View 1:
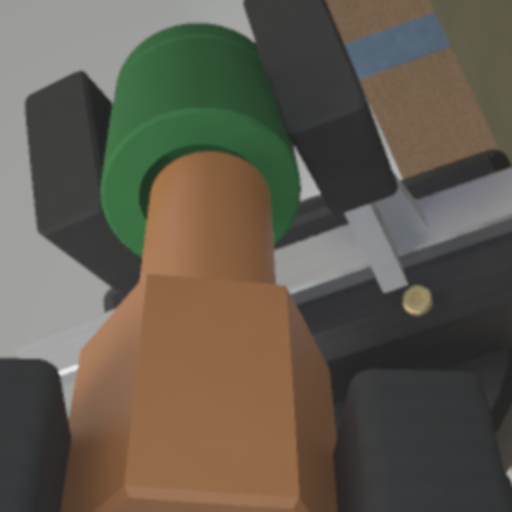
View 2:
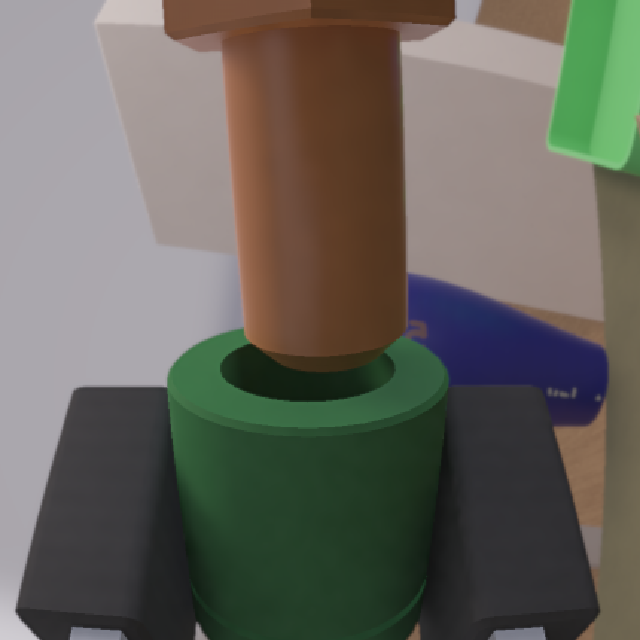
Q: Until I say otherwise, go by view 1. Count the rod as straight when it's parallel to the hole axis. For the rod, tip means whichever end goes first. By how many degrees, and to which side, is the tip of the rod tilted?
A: 2.8° to the right
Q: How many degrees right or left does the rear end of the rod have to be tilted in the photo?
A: 2.8° right.
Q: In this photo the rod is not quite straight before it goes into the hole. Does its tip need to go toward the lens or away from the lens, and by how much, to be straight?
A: Away from the lens, 1.7°
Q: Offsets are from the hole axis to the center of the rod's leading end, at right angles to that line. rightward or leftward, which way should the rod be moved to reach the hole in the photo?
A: leftward
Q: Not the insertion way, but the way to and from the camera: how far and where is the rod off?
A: 1 mm too close to the camera
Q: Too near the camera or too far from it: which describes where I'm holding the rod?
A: Too near the camera.
